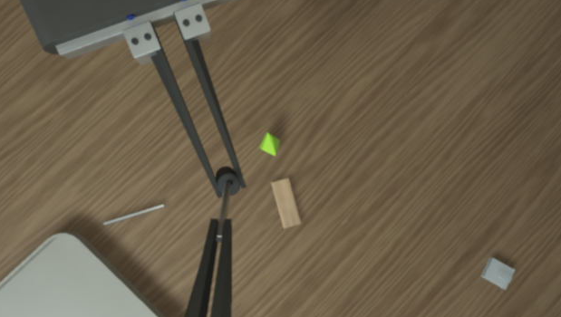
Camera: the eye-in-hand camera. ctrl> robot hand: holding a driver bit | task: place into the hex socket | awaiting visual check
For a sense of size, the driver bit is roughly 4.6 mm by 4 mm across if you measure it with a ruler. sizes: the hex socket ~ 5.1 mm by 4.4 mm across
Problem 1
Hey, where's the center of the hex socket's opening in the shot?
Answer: (229, 182)
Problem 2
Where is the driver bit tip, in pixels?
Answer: (227, 184)
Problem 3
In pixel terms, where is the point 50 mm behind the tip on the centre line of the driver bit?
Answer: (221, 227)
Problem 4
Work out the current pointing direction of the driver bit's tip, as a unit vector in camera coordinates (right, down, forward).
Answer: [0.00, -0.44, 0.90]
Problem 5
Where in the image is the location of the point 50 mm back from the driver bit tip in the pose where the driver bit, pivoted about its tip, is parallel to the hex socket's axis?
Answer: (240, 216)
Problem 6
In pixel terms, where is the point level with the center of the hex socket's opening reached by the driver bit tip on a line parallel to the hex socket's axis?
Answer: (227, 183)
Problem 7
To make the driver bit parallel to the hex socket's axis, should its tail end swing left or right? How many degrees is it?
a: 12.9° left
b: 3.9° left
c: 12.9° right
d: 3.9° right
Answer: c
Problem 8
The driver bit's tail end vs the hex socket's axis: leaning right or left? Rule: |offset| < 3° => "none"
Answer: left
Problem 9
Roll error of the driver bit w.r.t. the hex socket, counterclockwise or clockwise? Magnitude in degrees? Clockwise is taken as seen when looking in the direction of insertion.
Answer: Unclear from this view: somewhere between 35.0° clockwise and 1.0° counterclockwise. A closer look or another angle would help.
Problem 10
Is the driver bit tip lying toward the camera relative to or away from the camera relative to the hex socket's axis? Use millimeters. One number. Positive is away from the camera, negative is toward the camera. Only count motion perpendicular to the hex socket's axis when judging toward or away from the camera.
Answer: 0.2
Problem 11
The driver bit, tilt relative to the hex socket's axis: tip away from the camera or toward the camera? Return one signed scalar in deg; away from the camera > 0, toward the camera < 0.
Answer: -2.6
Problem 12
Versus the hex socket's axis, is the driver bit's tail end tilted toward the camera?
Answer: no
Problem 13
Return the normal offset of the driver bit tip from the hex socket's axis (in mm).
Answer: 1.4 mm
